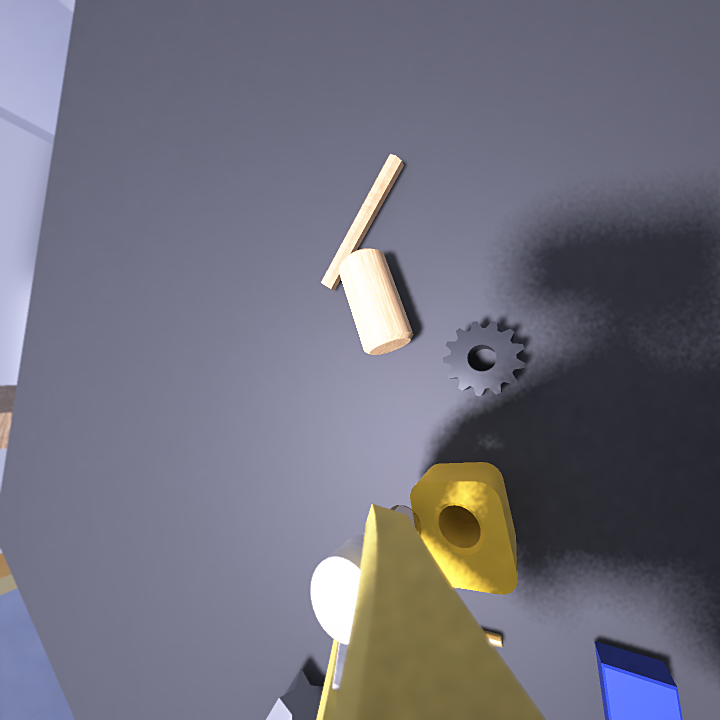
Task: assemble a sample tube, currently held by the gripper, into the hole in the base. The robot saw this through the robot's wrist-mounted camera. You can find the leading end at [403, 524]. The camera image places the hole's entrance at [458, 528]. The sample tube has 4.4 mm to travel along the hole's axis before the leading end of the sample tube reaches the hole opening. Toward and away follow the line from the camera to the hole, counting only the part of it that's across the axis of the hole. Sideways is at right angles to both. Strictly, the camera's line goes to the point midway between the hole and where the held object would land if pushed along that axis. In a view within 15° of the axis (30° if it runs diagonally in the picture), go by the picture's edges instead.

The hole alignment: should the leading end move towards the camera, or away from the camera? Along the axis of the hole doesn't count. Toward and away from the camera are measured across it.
Towards
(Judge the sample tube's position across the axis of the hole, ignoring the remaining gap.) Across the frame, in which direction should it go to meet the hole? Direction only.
right
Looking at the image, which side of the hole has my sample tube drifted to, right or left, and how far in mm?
Left, 15.9 mm
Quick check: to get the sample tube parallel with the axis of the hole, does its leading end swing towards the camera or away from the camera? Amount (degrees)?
Towards, 6°
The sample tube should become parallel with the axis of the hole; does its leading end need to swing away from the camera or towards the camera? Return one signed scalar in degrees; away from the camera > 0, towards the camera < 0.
-6
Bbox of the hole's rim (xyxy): [437, 506, 480, 550]
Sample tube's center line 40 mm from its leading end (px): [352, 585]
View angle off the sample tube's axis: 27°
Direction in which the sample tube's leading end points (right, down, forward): [0.44, 0.16, 0.88]
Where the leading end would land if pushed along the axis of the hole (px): [407, 518]
